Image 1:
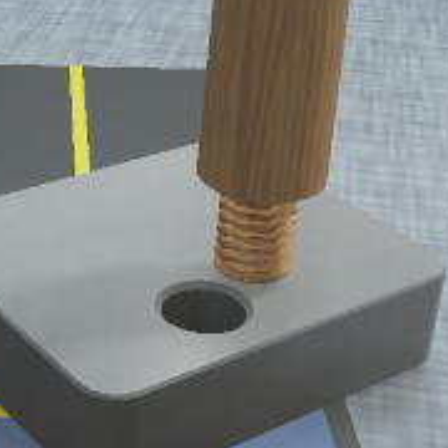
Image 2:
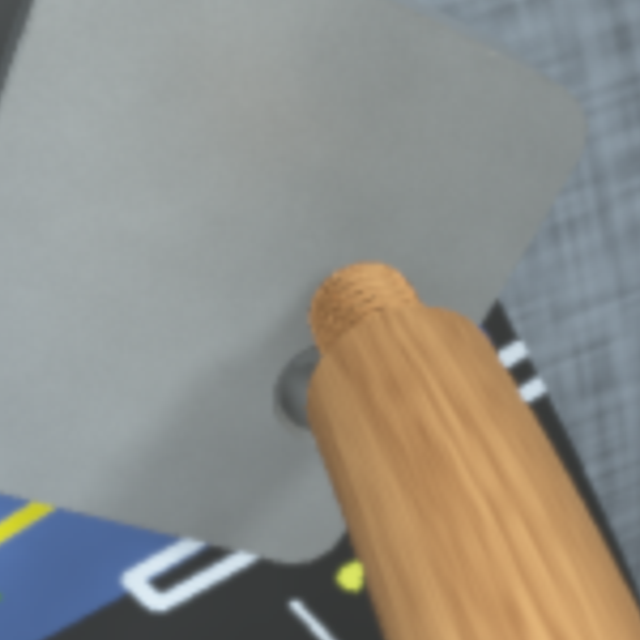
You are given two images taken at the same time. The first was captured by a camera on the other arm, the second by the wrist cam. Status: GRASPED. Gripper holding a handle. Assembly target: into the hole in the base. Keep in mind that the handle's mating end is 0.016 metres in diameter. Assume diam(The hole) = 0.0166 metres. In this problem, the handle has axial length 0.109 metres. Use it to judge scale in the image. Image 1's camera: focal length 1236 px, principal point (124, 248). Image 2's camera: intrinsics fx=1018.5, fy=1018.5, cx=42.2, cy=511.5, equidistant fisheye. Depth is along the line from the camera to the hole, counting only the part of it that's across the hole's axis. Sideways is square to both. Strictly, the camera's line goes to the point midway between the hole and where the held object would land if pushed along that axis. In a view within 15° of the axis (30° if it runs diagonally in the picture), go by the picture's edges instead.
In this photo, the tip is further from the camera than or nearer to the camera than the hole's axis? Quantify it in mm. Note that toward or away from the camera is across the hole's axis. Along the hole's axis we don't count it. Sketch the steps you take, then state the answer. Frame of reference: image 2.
Image 2: tip at (361, 309), hole at (334, 393)
Image 1: tip at (251, 265), hole at (204, 306)
Let g be the gap along the axis, d the offset away from image 2's camera, and s the offset to the right in image 2
s ≈ 8.8 mm
In image 2 it looks -9.5 mm out along the axis: 0.62 g + 0.79 d - 0.04 s = -9.5
In image 1 it looks 9.1 mm out along the axis: 0.85 g - 0.53 d = 9.1
Solving: g = 2.3 mm, d = -13.4 mm
Answer: nearer, 13.4 mm

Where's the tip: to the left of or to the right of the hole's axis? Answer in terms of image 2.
right
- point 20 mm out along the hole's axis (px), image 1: (212, 214)
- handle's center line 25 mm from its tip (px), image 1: (264, 152)
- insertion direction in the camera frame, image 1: [-0.05, 0.87, 0.50]
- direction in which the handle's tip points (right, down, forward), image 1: [-0.05, 0.87, 0.50]
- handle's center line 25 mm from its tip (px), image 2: (414, 415)
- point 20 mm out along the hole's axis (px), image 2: (367, 479)
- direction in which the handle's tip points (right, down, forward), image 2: [-0.01, -0.66, 0.75]
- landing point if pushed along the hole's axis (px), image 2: (357, 300)
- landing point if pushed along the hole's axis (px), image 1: (250, 274)

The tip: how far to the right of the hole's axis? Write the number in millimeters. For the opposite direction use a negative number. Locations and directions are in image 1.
8.4

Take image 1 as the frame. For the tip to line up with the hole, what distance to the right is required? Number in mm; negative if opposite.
-8.4
